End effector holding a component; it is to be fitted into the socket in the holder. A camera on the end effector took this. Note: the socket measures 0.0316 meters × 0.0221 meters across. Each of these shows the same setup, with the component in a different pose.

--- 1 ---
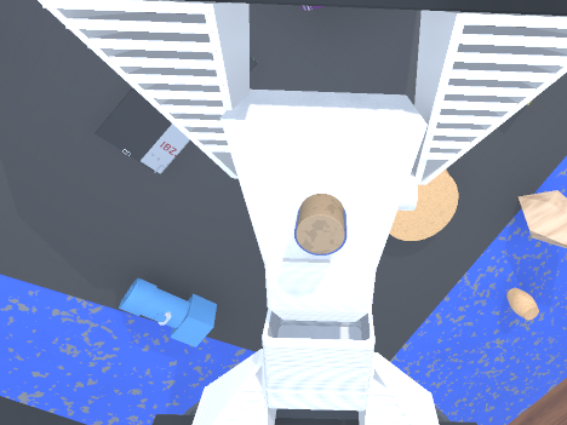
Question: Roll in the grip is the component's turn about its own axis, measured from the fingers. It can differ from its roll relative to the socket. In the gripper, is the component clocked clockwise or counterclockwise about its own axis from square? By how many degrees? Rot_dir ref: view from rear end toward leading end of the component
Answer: 0°
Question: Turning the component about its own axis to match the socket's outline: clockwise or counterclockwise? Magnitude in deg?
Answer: 0°
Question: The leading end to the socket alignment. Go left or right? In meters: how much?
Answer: 0.0000 m
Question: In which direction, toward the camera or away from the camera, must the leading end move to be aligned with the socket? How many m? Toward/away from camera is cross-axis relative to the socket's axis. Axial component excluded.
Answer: 0.0000 m
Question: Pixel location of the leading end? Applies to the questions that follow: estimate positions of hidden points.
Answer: (320, 299)
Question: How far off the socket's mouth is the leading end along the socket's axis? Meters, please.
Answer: 0.0038 m

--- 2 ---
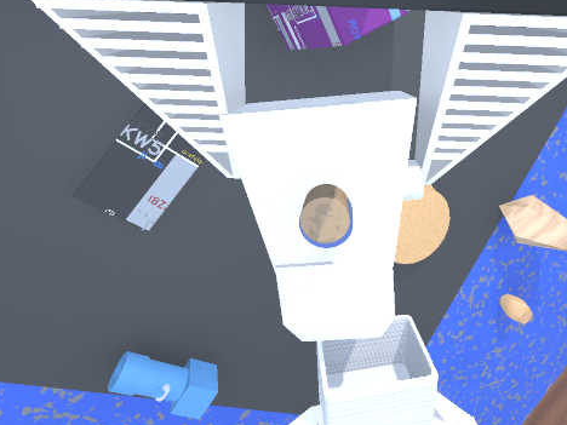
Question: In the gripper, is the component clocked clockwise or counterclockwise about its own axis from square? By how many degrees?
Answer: Clockwise, 2°
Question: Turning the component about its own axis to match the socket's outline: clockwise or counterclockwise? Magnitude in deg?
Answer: Counterclockwise, 10°
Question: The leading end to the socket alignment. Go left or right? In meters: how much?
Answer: Right, 0.0098 m
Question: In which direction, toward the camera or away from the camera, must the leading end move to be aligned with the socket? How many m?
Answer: Away, 0.0018 m
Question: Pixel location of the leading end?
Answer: (341, 319)
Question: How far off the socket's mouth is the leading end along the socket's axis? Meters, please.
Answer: 0.0143 m

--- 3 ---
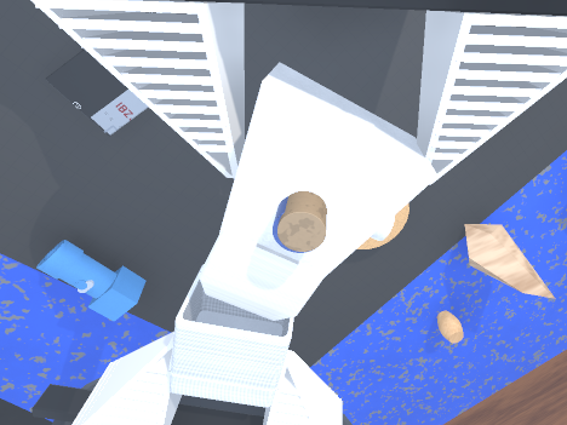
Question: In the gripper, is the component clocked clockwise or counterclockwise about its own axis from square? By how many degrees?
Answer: 0°
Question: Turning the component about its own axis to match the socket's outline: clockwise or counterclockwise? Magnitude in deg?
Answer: 0°
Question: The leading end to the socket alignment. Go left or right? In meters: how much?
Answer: Left, 0.0004 m
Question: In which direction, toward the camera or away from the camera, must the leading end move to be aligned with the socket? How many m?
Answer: 0.0000 m
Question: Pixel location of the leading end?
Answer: (246, 287)
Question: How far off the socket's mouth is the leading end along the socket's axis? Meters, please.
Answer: 0.0050 m

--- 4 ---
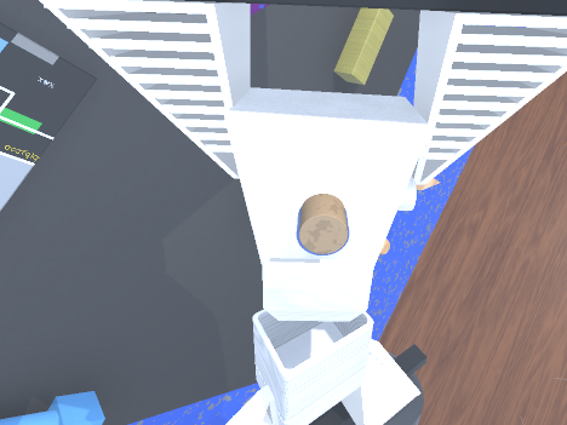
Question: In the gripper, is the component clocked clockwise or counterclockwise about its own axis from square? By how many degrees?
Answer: Counterclockwise, 3°
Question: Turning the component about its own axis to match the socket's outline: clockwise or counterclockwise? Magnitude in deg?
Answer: Counterclockwise, 32°
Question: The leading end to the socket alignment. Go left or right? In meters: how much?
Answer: 0.0000 m
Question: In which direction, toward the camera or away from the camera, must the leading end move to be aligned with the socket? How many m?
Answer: Away, 0.0001 m
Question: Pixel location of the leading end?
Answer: (314, 299)
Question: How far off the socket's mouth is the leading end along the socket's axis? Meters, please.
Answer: 0.0089 m

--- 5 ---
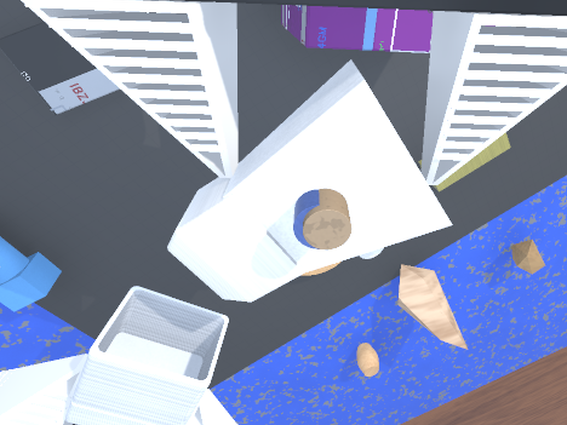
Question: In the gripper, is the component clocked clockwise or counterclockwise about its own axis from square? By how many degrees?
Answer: Counterclockwise, 7°
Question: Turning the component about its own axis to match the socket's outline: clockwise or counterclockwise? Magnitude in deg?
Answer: Clockwise, 3°
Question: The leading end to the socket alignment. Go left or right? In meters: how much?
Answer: 0.0000 m
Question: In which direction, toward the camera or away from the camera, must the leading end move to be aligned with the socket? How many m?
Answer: Toward, 0.0040 m
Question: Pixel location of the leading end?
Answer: (204, 255)
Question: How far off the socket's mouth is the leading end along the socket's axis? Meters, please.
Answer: 0.0297 m

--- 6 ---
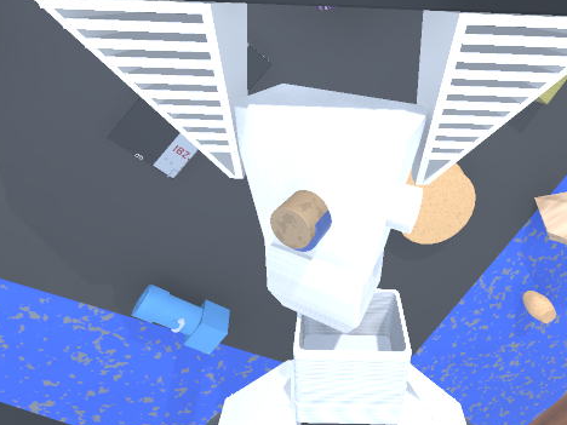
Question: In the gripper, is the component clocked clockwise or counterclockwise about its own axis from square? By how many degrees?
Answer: Clockwise, 25°
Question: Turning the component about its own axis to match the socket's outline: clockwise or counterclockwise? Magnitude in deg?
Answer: Counterclockwise, 25°
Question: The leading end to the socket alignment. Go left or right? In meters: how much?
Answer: Right, 0.0087 m
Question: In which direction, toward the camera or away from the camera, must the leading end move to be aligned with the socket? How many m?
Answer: Toward, 0.0042 m
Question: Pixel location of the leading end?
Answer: (324, 300)
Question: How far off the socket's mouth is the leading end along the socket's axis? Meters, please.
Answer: 0.0024 m

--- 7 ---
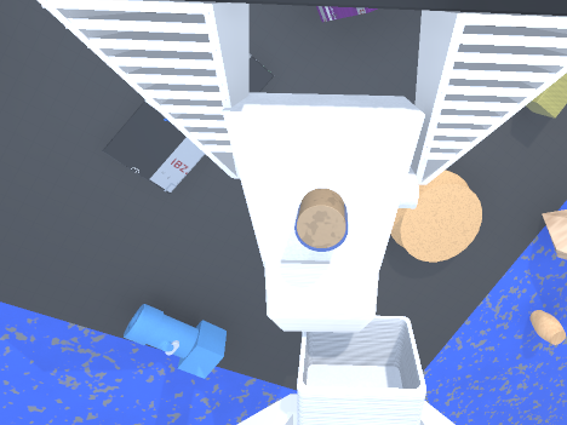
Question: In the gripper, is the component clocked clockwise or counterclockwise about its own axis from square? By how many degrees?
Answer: 0°
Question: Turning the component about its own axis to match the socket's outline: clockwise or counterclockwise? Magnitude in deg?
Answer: 0°
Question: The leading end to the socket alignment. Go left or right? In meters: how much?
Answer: Right, 0.0119 m
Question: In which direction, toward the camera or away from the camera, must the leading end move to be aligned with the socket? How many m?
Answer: Toward, 0.0088 m
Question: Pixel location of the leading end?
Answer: (322, 310)
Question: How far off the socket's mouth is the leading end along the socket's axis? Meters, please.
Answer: 0.0042 m
